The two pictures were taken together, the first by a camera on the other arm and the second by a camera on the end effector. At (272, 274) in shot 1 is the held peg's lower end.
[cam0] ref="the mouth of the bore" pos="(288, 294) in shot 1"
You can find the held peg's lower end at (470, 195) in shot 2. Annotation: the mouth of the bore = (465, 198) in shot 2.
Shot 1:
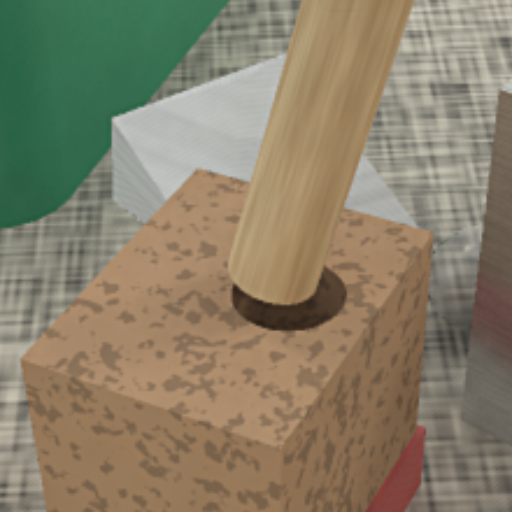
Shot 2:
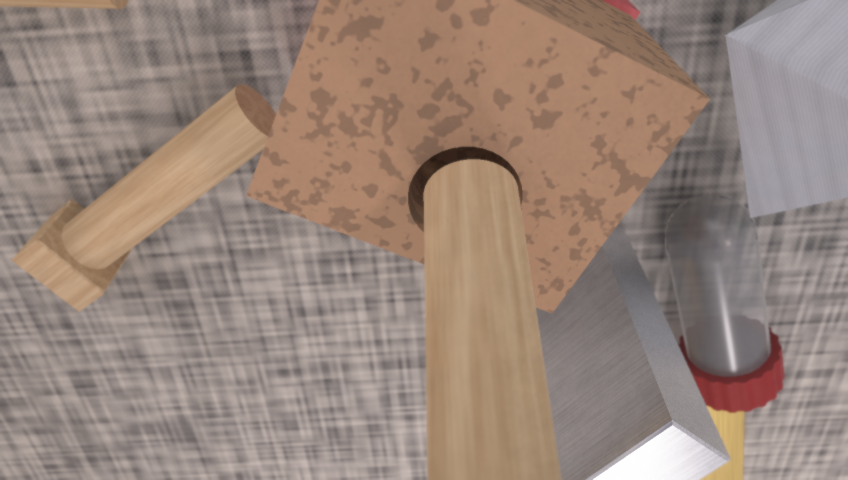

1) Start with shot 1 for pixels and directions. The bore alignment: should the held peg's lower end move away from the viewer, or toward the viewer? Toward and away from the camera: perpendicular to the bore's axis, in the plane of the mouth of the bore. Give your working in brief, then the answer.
Shot 1: tip at (272, 274), bore at (288, 294)
Shot 2: tip at (470, 195), bore at (465, 198)
Let g be the gap along the axis, d the offset away from shot 1's camera, and s the offset to the right in shot 1
s ≈ -2.9 mm
In shot 1 it looks 3.6 mm out along the axis: 0.78 g + 0.62 d = 3.6
In shot 2 it looks 1.1 mm across the axis (right is positive): 1.0 d - 0.1 s = 1.1
Solving: g = 4.0 mm, d = 0.8 mm
=> Toward
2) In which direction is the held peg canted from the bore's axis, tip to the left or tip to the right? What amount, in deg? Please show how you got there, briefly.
Tip at (272, 274)
50 mm back along its center line: (350, 24)
If it were straight, that would be at (269, 18)
The difference has a component of 80.4 px to the right
At about 6.44 px/mm, that's 80.4 / 6.44 = 12.5 mm
Its tail end leans asin(12.5 / 50) = 14° that way, so its tip points to the left
=> Left, 14°
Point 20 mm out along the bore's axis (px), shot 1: (288, 202)
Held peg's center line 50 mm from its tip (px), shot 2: (492, 469)
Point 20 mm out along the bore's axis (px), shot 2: (471, 261)
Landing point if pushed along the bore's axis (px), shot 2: (469, 184)
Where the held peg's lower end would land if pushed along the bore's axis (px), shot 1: (272, 291)
